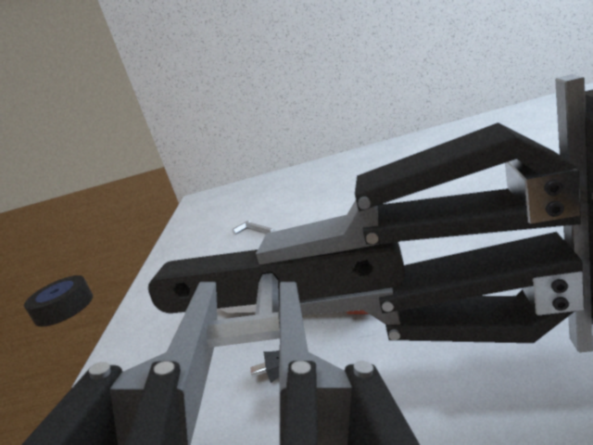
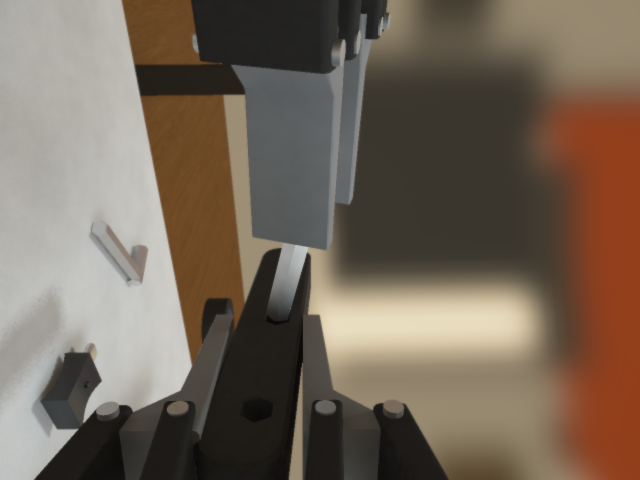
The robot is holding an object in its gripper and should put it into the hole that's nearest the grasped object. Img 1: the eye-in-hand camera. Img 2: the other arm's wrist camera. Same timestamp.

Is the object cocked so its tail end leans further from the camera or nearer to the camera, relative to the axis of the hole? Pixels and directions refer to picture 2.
Nearer

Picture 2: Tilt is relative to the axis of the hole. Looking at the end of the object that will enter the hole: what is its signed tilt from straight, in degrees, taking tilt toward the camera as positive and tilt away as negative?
-14°

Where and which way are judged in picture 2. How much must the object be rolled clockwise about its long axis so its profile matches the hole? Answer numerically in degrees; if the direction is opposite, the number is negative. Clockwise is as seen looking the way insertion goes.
-4

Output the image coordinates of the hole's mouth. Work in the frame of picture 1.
(268, 280)

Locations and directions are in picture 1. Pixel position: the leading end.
(268, 281)

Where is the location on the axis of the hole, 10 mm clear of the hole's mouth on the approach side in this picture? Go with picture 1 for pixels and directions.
(264, 292)

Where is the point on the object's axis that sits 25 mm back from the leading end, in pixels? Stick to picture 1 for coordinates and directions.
(267, 299)

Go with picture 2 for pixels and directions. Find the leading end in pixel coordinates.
(277, 313)

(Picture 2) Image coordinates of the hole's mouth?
(277, 317)

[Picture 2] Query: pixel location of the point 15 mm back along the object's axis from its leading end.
(287, 277)

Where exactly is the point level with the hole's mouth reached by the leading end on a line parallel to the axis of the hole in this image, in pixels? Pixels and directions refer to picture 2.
(277, 317)

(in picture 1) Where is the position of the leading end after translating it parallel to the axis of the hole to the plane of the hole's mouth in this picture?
(268, 280)
